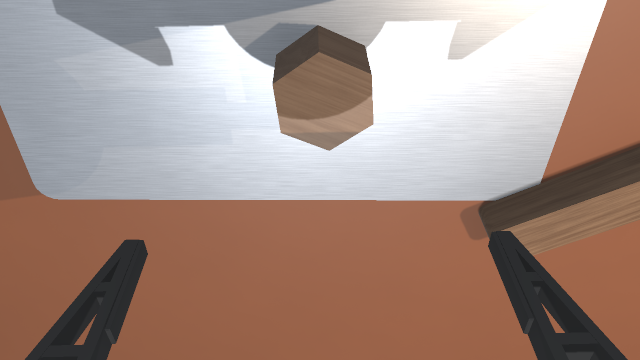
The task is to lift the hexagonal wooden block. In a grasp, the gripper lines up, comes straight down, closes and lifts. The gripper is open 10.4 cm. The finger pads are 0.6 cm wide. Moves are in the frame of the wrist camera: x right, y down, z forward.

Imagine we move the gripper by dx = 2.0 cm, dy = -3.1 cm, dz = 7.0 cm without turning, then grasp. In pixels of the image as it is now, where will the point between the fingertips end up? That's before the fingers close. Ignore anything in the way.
(363, 152)

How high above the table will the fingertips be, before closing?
1.3 cm

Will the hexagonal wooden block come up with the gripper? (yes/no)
no
